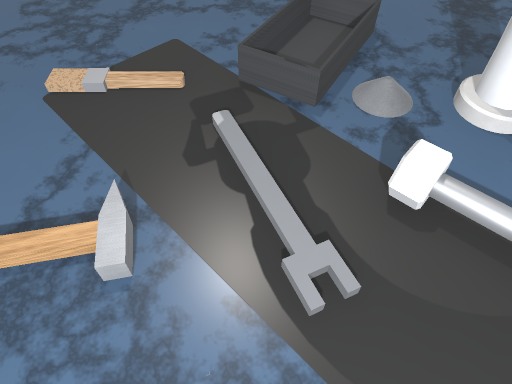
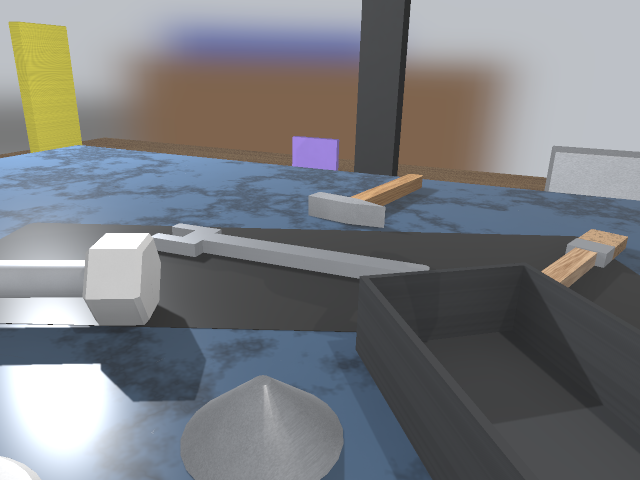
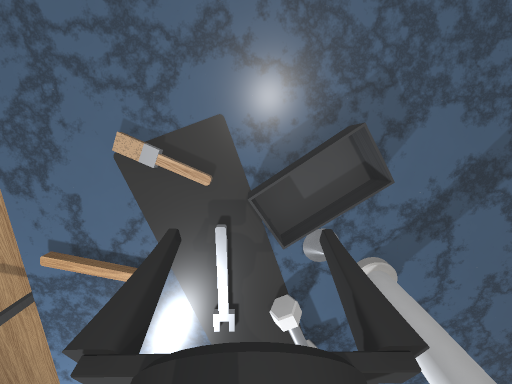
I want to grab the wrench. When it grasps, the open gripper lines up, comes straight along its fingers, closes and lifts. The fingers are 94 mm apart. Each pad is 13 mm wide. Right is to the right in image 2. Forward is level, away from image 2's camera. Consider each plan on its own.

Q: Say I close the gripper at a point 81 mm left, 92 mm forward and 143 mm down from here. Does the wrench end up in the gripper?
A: No

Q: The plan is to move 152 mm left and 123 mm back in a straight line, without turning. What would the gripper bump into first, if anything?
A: Nothing

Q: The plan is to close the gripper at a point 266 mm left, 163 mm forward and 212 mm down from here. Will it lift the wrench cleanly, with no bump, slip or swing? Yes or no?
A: No
